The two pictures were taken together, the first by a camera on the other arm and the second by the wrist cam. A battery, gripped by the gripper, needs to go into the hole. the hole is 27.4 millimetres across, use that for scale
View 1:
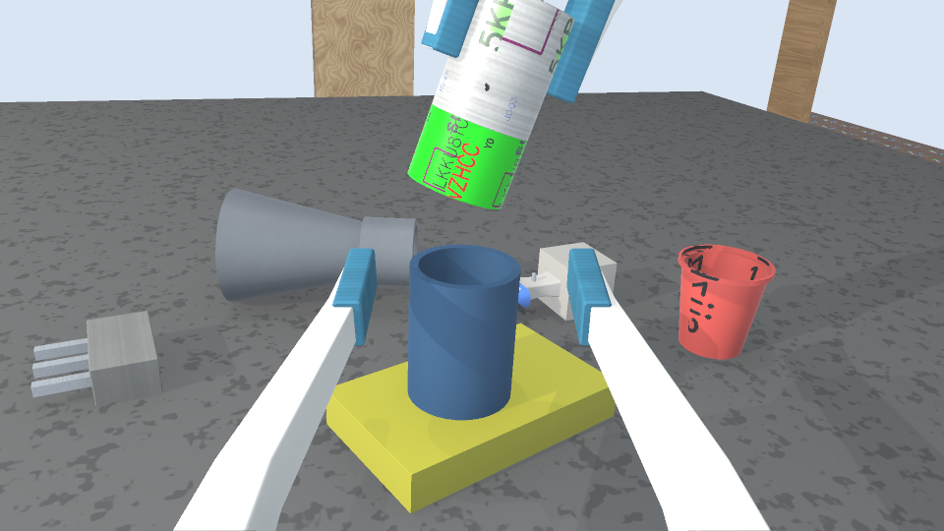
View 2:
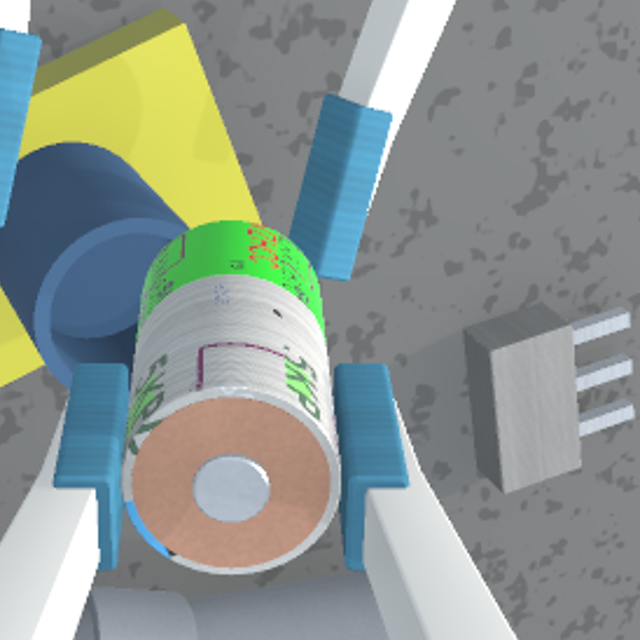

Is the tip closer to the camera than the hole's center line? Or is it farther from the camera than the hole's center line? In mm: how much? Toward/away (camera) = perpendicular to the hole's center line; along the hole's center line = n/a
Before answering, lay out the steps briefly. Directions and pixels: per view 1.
View 1: tip at (454, 190), hole at (465, 265)
View 2: tip at (231, 302), hole at (132, 313)
Let g be the gap along the axis, d the offset away from view 1's camera, and s the offset to the right in view 1
s ≈ -3.8 mm
In view 1 it looks 19.2 mm out along the axis: 0.92 g + 0.4 d = 19.2
In view 2 it looks 12.5 mm across the axis (right is positive): -0.75 d - 0.66 s = 12.5
Solving: g = 26.7 mm, d = -13.3 mm
So: Closer, 13.3 mm

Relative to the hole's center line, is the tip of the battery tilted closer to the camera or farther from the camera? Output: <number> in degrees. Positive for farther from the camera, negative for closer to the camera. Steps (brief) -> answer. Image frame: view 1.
If it were straight, the battery would be seen about 72° from end-on
It's seen about 81° from end-on
Its rear end leans 81 - 72 = 9° farther from the camera, so its tip points closer to the camera
So: -9
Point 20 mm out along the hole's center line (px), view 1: (468, 200)
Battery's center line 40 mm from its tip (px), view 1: (510, 40)
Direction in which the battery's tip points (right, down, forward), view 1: [-0.35, 0.90, 0.24]
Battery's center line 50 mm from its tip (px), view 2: (231, 485)
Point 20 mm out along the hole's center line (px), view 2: (169, 363)
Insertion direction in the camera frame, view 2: [-0.33, -0.42, 0.84]
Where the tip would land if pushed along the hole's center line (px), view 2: (175, 241)
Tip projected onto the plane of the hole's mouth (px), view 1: (450, 283)
